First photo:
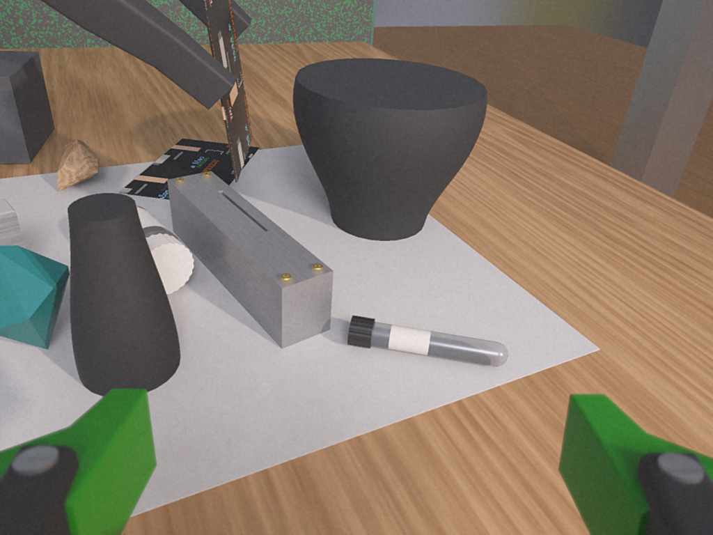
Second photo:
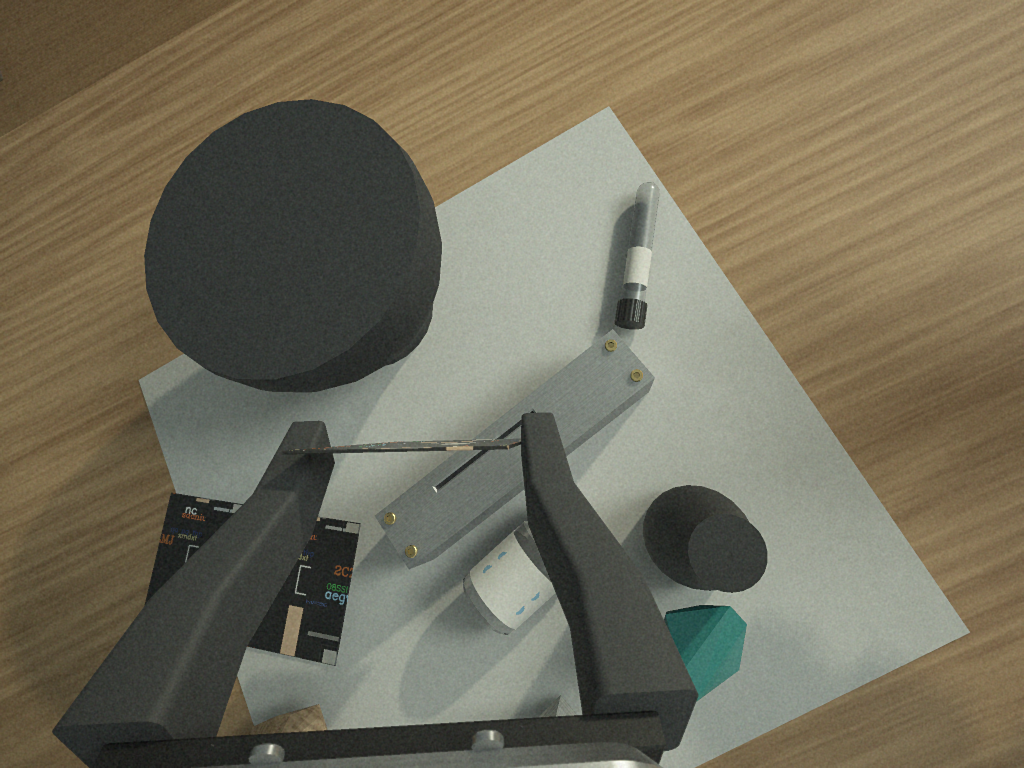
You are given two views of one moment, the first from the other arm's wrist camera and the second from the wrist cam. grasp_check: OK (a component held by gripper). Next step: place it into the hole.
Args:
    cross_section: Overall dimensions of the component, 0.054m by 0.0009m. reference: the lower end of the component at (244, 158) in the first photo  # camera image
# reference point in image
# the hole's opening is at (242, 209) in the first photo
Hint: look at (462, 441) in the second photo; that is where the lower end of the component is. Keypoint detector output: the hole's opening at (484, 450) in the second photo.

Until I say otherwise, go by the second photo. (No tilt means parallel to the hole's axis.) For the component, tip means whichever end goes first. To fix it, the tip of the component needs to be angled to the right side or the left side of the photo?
It needs to be angled to the right side.
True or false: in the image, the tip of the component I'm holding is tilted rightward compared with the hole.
False
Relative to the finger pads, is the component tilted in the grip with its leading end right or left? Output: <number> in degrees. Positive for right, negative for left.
8
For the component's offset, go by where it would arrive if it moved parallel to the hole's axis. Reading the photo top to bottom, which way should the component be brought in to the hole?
Toward the bottom
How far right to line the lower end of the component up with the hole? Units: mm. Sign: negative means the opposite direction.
2.1
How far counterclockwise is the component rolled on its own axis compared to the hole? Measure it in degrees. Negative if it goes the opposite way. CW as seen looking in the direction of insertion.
-36
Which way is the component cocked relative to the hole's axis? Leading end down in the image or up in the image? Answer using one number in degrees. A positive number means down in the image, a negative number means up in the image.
-6
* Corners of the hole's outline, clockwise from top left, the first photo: (219, 191), (222, 191), (268, 229), (265, 230)
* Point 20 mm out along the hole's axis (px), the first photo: (241, 176)
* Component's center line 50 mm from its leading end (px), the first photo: (228, 63)
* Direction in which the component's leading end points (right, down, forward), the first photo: [0.04, 0.81, 0.59]
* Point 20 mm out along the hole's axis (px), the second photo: (473, 447)
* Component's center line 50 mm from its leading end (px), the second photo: (430, 445)
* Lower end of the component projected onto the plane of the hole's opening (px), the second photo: (479, 446)
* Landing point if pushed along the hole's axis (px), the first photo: (246, 208)
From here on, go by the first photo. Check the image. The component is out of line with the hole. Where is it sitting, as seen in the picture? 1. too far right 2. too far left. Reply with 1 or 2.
1
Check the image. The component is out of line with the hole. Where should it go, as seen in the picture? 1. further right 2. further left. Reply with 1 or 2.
2
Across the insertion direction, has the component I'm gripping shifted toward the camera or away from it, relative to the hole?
It has shifted away from the camera.
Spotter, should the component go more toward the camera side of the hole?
Yes
